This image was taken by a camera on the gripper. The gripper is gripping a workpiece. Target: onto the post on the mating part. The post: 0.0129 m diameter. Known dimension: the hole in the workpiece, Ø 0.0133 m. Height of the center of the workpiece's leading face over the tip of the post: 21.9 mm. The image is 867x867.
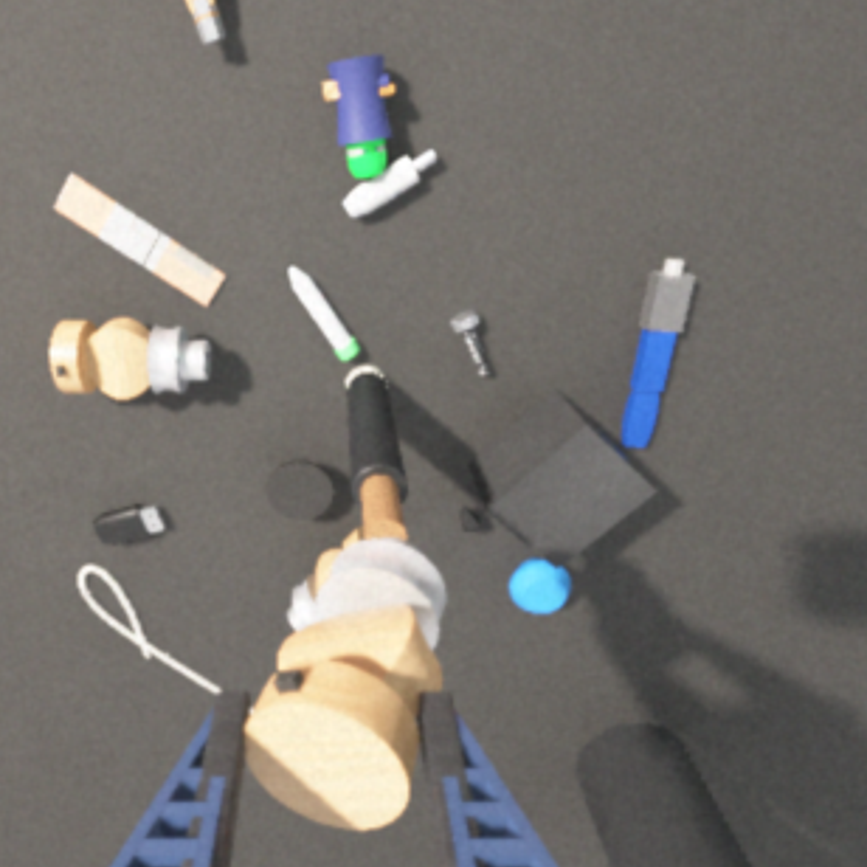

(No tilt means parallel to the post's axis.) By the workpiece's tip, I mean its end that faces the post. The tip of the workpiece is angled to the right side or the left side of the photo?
It is angled to the right side.
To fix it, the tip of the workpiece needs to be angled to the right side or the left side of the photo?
It needs to be angled to the left side.
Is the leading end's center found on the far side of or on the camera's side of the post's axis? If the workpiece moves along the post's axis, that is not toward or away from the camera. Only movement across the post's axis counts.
camera's side
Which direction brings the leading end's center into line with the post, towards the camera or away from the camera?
away
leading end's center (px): (395, 563)
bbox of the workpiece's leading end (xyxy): [364, 536, 427, 590]
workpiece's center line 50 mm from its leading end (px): (344, 706)
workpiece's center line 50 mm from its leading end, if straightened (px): (416, 713)
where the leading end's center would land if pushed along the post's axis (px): (389, 520)
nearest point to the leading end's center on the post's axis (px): (391, 582)
